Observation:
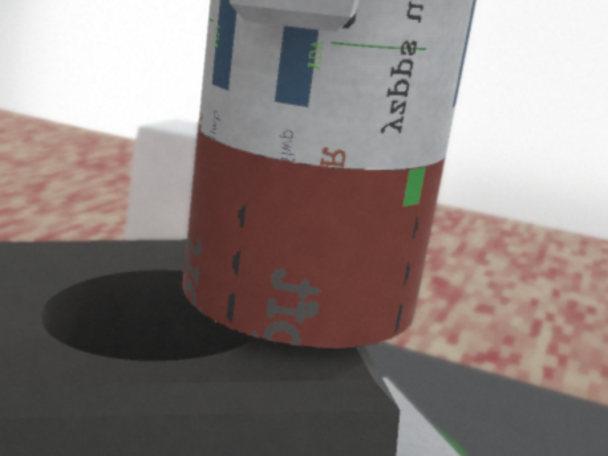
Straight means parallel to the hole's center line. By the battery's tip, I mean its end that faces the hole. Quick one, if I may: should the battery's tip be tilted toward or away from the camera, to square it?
Toward

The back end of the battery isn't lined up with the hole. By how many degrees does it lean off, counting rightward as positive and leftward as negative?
+5°

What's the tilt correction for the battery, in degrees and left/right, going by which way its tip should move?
5° right

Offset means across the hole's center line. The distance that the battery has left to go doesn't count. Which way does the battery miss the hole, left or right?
right

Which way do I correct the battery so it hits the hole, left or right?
left
